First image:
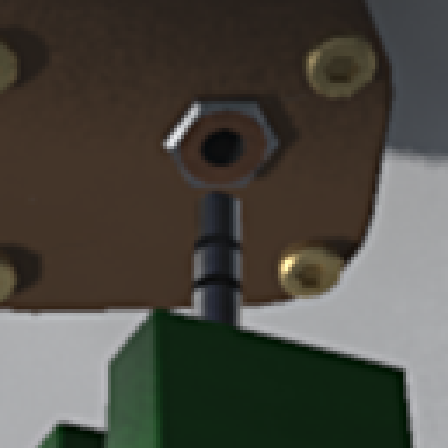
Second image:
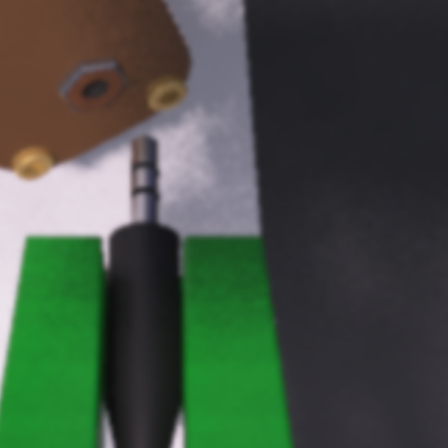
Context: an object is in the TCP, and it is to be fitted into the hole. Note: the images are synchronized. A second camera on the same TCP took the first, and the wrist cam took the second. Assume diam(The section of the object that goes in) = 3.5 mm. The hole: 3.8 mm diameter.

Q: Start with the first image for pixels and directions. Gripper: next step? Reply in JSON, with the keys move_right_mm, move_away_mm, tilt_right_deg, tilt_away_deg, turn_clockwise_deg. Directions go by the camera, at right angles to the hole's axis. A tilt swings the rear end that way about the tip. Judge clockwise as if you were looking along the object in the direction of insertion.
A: {"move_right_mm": 1.4, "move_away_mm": 4.0, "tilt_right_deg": 11, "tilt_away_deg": -17, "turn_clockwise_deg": 0}
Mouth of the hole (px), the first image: (222, 147)
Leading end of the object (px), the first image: (217, 200)
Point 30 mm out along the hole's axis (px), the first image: (283, 388)
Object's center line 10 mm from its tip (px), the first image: (217, 312)
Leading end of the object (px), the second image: (145, 140)
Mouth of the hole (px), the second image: (95, 89)
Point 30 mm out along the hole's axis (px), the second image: (177, 280)
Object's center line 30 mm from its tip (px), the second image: (143, 369)
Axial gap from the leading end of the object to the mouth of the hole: 0.012 m
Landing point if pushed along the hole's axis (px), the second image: (112, 66)
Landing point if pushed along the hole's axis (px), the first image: (196, 112)
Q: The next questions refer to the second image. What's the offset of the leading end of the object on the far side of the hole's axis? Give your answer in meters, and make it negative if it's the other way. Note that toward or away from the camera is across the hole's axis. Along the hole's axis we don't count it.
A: -0.003
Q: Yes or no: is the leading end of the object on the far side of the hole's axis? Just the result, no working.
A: No
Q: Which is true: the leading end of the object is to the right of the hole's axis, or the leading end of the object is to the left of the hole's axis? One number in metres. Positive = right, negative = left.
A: 0.003
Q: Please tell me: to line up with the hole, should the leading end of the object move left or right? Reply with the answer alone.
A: Left
